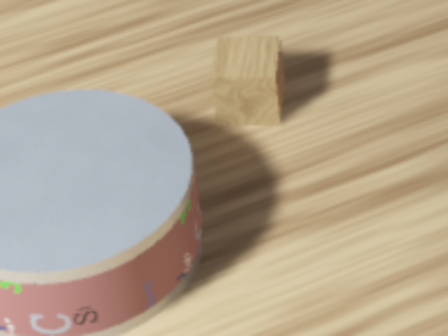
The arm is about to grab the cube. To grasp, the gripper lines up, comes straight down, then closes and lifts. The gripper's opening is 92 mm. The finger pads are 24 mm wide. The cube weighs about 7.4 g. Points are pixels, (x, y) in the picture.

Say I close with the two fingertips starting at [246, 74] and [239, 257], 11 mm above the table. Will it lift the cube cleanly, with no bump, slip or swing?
No
